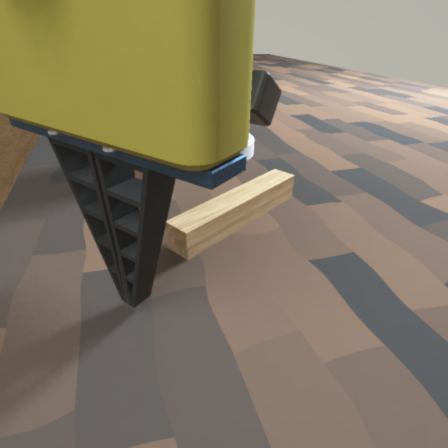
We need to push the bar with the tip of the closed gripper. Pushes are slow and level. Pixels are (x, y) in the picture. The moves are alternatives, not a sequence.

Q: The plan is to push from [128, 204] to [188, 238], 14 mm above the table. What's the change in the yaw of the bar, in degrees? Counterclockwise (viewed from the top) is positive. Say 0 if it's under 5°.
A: 18

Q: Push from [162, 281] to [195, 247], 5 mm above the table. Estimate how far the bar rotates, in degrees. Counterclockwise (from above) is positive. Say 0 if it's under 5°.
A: 0

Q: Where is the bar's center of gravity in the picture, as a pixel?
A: [238, 207]

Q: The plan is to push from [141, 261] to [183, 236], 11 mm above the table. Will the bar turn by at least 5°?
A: No

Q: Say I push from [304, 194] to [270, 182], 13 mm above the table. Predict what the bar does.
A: It slides, and turns counterclockwise by about 15° (seen from above).

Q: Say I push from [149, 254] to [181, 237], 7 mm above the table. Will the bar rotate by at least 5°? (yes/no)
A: no
